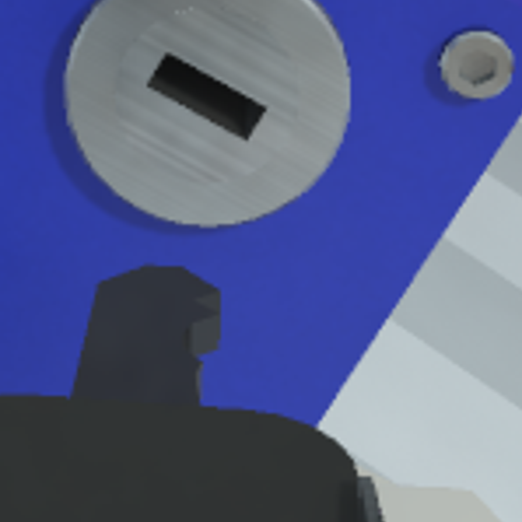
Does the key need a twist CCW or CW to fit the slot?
It needs a 28° twist CW.
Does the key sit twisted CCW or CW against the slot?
It sits twisted 28° CCW.
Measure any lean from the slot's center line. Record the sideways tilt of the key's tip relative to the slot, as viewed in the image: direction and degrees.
Right, 3°
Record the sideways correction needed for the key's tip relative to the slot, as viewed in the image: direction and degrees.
Left, 3°
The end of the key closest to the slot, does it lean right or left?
It leans right.
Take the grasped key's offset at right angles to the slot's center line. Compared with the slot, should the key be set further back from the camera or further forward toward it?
Further forward
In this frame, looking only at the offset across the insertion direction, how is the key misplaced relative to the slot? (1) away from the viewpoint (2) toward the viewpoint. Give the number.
1
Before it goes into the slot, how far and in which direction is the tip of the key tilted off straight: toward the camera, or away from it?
4° toward the camera
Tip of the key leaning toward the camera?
Yes
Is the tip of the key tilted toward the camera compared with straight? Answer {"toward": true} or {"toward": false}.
{"toward": true}
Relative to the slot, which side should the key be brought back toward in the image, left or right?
Right
